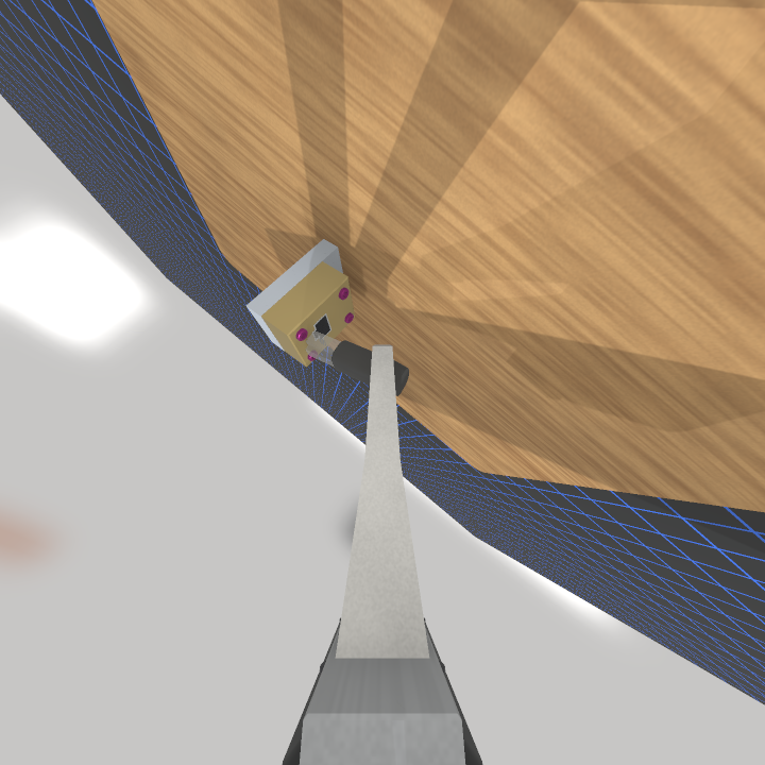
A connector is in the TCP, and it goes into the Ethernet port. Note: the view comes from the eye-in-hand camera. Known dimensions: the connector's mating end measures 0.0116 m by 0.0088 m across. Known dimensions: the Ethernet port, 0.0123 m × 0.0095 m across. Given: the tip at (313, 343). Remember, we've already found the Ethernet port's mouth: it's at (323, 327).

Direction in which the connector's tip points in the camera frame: [-0.87, -0.39, 0.31]
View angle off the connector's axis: 57°
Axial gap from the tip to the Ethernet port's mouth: 2.8 mm
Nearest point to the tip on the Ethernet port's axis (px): (327, 330)
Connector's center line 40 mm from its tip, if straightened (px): (382, 391)
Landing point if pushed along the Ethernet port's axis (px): (309, 340)
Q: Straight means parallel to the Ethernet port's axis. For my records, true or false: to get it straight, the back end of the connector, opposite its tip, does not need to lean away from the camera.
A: False
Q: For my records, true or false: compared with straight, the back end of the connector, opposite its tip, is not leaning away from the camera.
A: True
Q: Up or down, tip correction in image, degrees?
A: Up 10°
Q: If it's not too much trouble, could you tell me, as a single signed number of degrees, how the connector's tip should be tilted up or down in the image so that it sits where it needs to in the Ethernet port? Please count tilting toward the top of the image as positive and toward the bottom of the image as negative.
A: +10°
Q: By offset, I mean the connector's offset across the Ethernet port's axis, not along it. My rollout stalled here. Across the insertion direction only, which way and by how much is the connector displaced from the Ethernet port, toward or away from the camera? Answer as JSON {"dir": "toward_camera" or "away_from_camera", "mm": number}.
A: {"dir": "toward_camera", "mm": 3.6}
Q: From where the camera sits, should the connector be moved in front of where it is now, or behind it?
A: behind
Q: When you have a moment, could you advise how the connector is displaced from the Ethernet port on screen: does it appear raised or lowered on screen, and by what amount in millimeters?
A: Lowered, 8.5 mm
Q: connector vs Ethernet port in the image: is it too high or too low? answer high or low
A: low
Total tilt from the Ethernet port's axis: 11°
